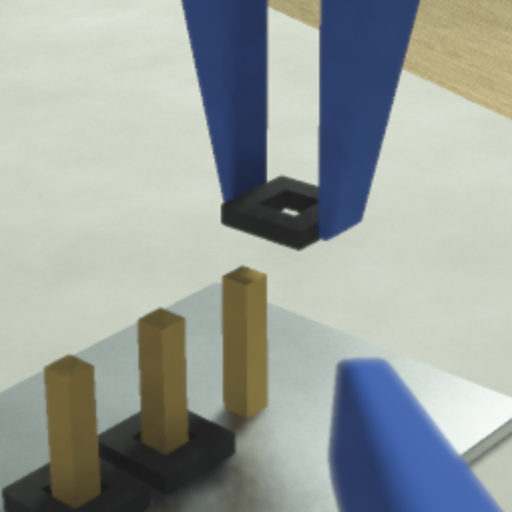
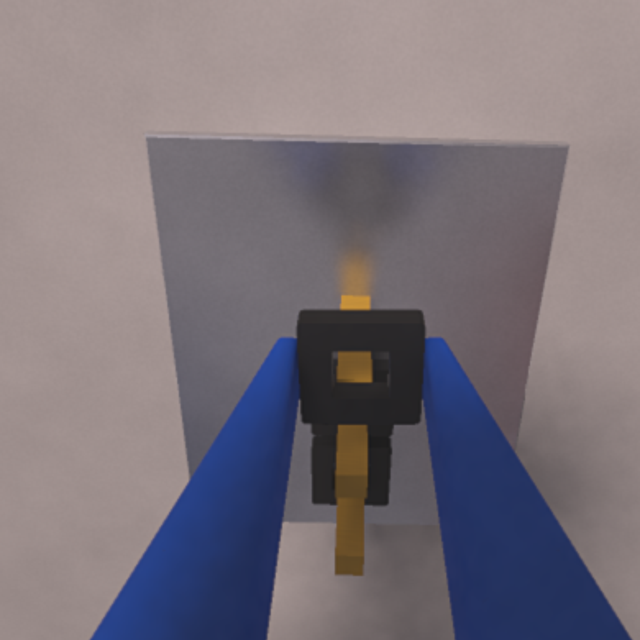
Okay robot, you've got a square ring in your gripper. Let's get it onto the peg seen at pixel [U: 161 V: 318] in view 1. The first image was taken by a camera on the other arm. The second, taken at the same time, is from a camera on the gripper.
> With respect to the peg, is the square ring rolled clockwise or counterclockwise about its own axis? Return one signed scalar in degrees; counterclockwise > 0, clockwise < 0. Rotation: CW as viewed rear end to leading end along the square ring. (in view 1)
2
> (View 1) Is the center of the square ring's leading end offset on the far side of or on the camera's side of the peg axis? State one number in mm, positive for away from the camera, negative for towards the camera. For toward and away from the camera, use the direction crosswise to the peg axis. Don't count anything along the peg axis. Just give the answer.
29
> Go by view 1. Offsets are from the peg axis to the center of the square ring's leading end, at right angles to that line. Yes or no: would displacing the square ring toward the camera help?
Yes
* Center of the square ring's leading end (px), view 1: [290, 221]
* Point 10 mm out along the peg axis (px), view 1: [159, 274]
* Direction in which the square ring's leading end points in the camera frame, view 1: [0.05, 0.92, 0.38]
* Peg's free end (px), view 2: [351, 486]
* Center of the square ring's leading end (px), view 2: [361, 360]
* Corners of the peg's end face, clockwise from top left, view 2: [335, 474], [367, 475], [366, 498], [335, 497]
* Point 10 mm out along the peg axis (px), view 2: [350, 523]
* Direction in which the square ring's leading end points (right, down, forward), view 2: [0.00, -0.45, 0.89]
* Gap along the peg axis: 8 mm
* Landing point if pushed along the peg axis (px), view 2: [361, 335]
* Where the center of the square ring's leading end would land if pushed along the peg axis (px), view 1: [289, 255]
